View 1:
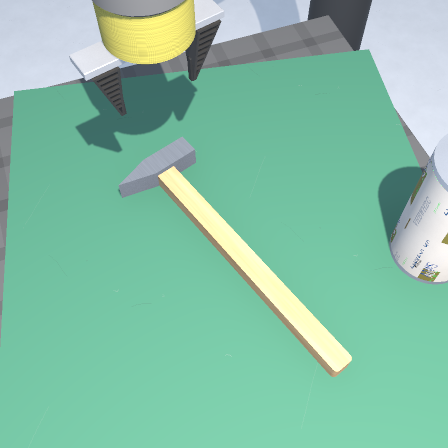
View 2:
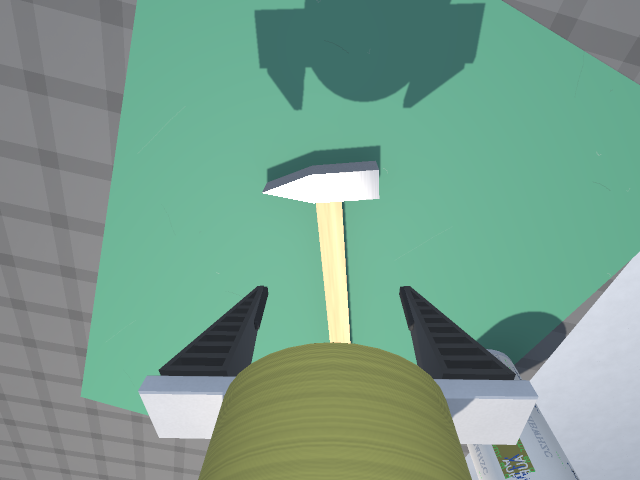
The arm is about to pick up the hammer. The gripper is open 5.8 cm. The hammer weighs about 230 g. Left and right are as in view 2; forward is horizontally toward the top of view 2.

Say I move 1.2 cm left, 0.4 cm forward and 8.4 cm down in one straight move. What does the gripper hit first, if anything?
Nothing
